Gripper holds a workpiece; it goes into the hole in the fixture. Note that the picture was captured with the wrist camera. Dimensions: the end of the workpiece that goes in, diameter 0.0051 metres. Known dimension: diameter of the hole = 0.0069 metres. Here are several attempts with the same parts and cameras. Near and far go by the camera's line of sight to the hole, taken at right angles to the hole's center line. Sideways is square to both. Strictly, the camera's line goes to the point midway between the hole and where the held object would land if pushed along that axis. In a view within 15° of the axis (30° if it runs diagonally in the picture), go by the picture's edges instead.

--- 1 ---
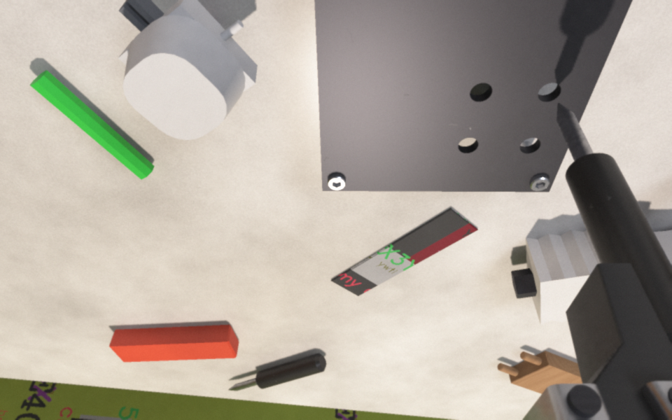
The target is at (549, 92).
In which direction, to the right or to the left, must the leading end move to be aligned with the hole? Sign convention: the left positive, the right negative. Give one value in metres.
0.0009

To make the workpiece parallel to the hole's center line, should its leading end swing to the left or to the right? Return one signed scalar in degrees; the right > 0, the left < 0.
-1

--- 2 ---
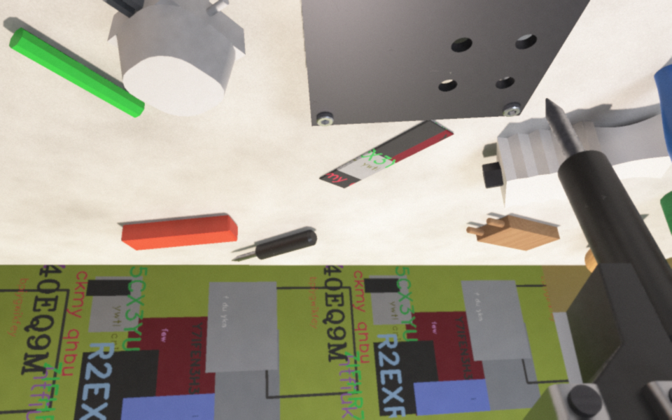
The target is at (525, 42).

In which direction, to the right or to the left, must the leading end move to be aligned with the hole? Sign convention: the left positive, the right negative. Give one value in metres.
0.0014

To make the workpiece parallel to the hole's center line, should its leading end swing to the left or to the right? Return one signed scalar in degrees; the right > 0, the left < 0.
7

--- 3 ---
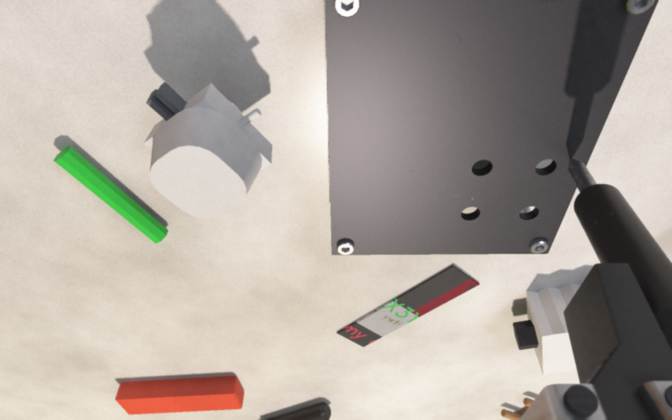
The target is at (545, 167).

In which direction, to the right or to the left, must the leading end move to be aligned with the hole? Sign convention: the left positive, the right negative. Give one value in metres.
0.0078

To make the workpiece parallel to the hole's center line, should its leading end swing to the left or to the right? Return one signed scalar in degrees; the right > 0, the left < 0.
0

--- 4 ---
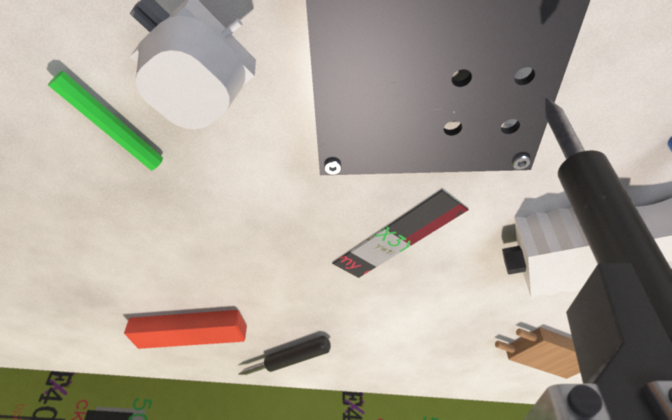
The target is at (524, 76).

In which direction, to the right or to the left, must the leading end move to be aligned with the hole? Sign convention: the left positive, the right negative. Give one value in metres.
0.0028

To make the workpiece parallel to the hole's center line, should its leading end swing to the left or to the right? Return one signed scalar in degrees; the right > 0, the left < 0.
0

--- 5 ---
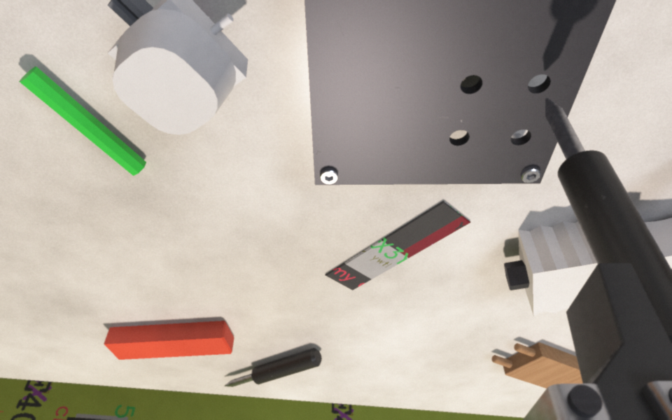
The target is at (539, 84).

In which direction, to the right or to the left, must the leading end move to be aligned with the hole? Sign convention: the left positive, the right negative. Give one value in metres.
0.0000

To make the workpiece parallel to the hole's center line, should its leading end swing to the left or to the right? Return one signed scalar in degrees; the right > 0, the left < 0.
0
